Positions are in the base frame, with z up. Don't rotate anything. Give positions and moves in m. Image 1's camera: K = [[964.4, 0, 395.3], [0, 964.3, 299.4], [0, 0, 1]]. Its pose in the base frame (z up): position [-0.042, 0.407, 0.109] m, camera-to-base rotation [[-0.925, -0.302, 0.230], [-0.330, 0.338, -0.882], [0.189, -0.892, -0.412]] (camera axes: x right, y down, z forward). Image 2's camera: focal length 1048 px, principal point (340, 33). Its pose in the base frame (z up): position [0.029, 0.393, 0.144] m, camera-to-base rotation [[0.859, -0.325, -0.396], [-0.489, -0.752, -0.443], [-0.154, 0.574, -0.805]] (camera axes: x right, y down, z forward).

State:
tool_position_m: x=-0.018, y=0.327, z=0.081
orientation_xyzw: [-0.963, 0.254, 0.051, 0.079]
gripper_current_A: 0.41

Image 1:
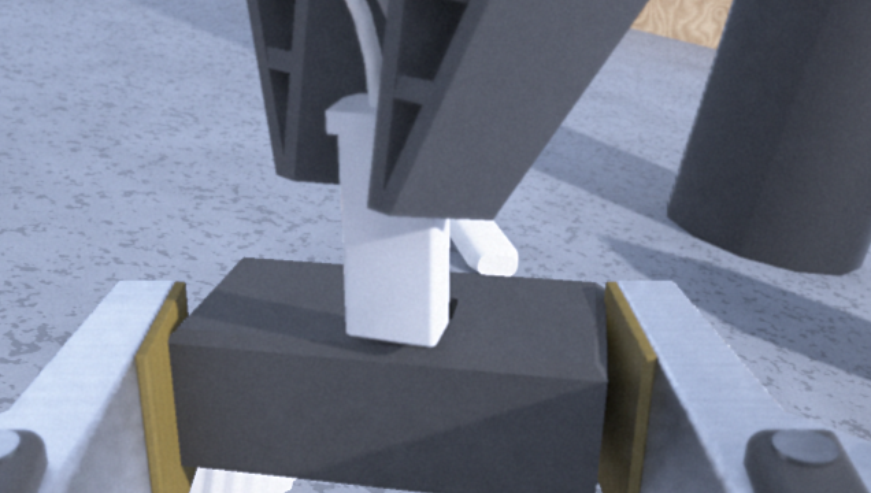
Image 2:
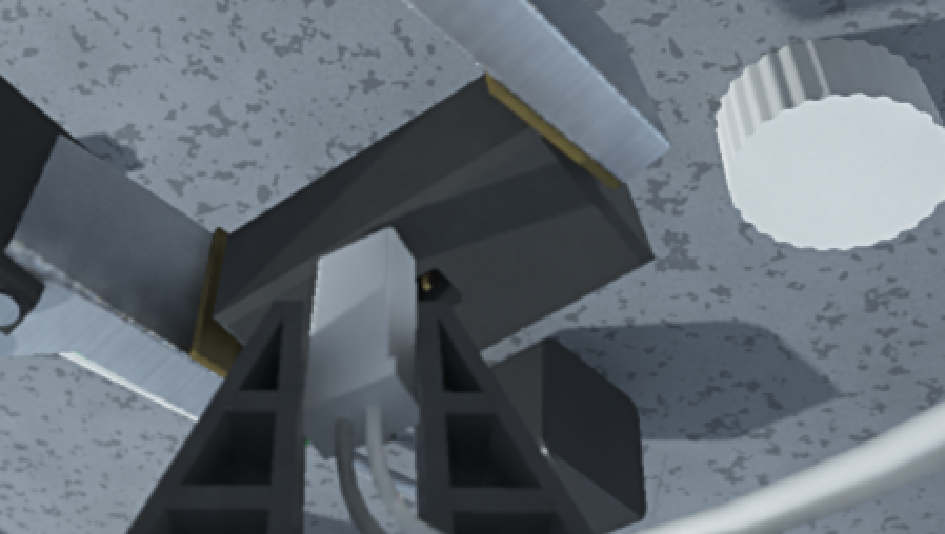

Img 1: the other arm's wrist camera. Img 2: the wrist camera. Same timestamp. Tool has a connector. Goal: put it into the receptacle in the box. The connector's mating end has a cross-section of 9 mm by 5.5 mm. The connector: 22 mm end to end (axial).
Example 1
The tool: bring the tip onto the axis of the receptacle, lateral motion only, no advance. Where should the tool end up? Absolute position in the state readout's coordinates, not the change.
x=-0.017, y=0.318, z=0.081
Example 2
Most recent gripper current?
0.41 A
